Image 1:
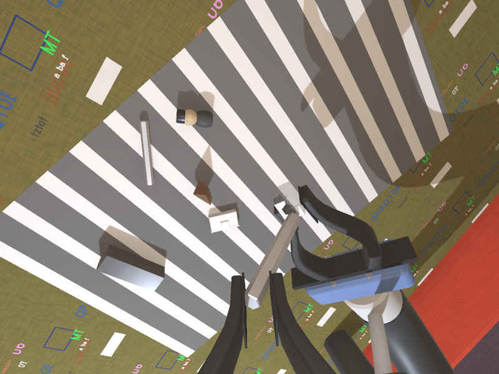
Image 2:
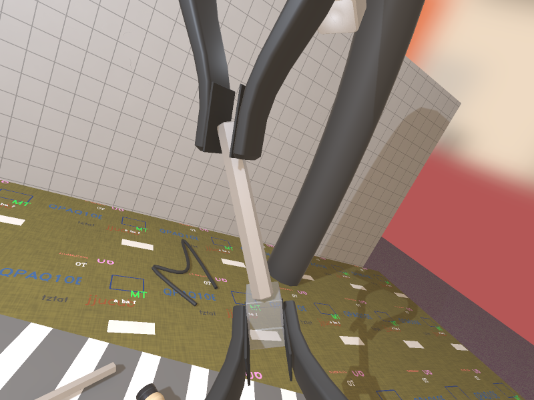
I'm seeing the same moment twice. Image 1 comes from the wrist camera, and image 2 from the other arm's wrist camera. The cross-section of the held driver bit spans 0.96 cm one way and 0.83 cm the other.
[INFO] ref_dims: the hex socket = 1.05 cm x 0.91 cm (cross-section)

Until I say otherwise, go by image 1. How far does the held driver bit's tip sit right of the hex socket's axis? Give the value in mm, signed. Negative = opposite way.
4
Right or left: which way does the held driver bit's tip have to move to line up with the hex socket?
Left
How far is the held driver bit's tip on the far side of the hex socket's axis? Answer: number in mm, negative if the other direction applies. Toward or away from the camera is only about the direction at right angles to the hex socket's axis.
6
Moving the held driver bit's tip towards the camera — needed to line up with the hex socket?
Yes
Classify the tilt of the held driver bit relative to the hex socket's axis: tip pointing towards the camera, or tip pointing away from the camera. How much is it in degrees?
Away, 7°
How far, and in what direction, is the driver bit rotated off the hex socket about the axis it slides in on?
14 degrees clockwise
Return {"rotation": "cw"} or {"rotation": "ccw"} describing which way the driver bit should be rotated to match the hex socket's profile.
{"rotation": "ccw"}
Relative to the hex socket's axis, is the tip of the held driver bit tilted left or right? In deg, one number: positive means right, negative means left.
13
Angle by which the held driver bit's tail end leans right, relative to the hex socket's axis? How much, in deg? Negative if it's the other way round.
-13
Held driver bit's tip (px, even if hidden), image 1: (293, 217)
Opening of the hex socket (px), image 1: (289, 209)
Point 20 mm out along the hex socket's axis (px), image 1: (287, 229)
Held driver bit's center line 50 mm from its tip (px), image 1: (270, 264)
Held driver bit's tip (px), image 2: (263, 296)
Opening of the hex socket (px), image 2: (263, 291)
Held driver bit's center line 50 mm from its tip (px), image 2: (239, 184)
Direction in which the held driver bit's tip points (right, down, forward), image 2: [0.21, 0.98, -0.02]
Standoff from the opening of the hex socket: 1 mm
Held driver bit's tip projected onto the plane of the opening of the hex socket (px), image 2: (263, 299)
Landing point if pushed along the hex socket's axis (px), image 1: (294, 216)
